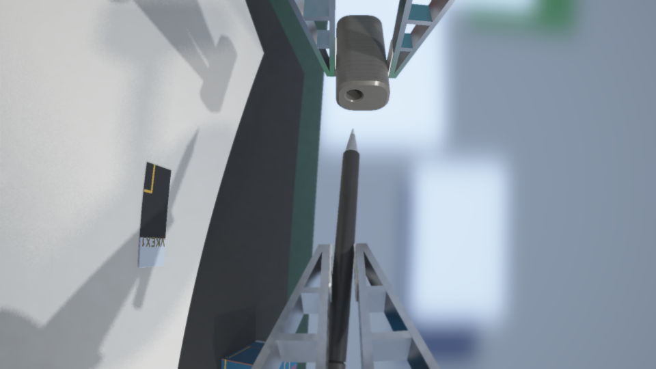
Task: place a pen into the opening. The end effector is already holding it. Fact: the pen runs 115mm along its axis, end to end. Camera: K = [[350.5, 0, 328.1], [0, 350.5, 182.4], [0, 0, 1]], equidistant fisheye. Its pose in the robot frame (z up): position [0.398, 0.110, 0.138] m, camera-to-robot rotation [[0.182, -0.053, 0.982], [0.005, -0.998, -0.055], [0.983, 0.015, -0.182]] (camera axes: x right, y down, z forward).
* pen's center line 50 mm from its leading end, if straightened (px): [354, 230]
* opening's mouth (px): [354, 95]

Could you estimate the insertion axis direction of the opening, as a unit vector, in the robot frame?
[0.47, 0.88, -0.07]
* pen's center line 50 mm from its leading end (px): [346, 223]
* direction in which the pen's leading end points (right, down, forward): [0.09, -0.83, 0.55]
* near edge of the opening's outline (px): [353, 90]

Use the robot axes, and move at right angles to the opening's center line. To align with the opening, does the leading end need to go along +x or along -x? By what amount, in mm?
-x, 1 mm

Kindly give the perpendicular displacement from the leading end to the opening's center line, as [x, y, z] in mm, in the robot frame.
[-0.9, 0.6, 1.0]
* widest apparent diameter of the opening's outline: 17 px
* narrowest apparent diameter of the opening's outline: 11 px

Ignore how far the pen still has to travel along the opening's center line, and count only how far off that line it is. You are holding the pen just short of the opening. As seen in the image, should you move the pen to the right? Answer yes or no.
Yes

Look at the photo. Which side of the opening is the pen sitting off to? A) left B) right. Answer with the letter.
A
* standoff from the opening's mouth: 20 mm
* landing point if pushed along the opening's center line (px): [352, 97]

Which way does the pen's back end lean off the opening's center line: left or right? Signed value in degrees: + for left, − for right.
4

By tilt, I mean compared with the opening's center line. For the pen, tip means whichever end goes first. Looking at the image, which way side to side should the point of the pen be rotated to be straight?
Left
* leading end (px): [353, 128]
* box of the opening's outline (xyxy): [345, 90, 362, 101]
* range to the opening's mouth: 17.8 cm

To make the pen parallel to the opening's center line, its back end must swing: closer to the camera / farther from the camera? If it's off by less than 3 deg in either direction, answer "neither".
farther

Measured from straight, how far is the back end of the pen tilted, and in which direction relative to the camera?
8°, toward the camera
